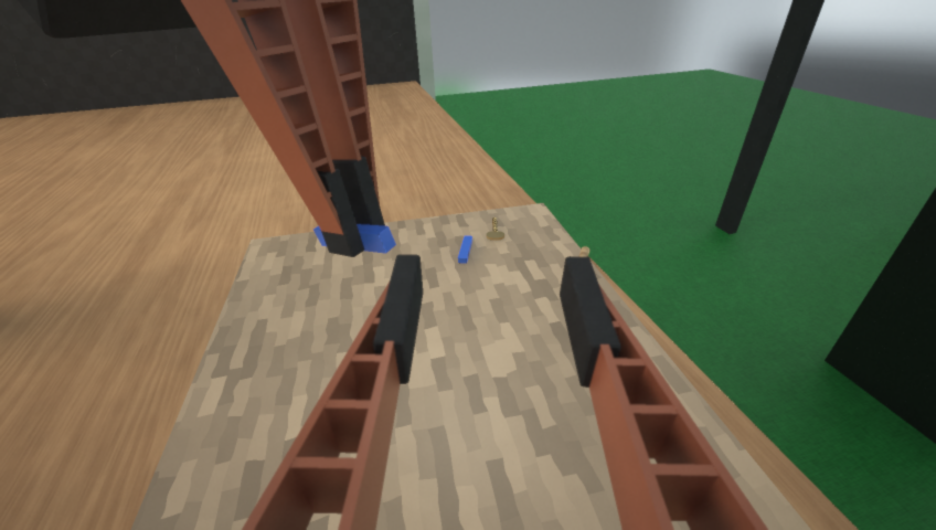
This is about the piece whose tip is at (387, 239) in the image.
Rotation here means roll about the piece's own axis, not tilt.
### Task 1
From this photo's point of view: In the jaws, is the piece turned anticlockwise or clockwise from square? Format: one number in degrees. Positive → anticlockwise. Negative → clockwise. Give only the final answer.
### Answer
6
